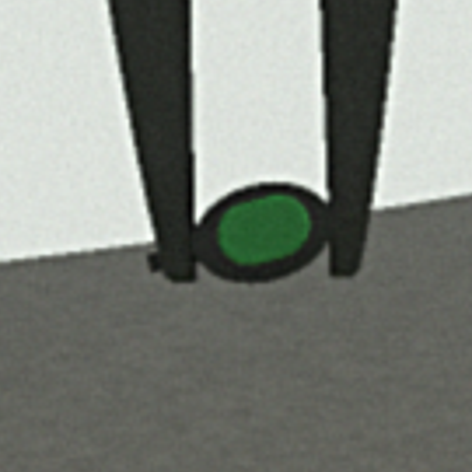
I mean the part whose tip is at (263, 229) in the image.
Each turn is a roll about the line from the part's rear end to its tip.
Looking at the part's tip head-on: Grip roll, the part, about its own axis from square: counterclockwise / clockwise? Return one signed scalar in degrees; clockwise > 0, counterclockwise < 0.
-13.0

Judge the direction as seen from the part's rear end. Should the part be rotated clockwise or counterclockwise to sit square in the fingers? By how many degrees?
counterclockwise, 13.0°

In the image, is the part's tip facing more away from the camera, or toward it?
toward

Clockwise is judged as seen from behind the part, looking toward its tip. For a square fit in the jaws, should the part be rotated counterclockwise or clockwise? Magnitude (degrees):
counterclockwise, 13.0°

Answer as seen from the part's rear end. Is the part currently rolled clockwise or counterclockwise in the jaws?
clockwise
